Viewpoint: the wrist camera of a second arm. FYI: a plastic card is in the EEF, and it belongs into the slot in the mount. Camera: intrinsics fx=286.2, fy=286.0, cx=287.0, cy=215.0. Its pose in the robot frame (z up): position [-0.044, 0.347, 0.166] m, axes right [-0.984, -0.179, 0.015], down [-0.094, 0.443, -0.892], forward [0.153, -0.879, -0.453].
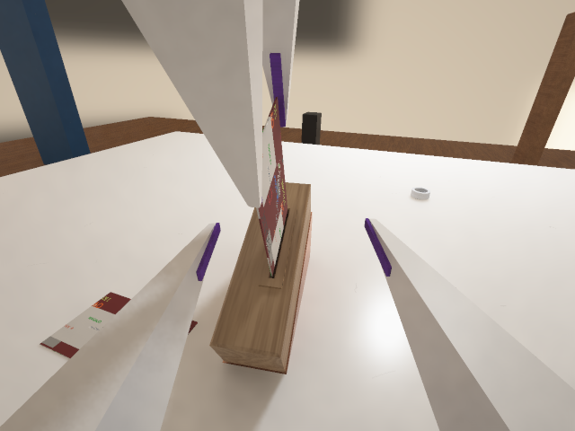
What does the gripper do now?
It's lined up and straight, so slide it straight in.
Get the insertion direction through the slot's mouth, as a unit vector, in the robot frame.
[0.00, -0.40, -0.92]
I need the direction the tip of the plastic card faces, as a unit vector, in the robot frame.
[0.00, -0.40, -0.92]
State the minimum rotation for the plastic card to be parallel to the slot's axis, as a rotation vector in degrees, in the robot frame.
[0, 0, 0]
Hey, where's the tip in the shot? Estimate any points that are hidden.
(280, 240)
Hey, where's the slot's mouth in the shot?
(280, 240)
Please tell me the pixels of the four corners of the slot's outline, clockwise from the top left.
(285, 208), (289, 209), (273, 277), (269, 277)
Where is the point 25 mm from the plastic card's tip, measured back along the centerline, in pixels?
(276, 216)
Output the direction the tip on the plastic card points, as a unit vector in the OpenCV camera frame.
[0.06, 0.64, 0.77]
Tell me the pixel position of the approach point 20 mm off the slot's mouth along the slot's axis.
(277, 221)
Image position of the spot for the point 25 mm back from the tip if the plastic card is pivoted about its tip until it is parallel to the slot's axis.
(276, 216)
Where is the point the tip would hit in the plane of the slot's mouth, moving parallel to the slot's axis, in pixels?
(280, 240)
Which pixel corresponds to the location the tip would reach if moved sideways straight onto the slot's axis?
(280, 240)
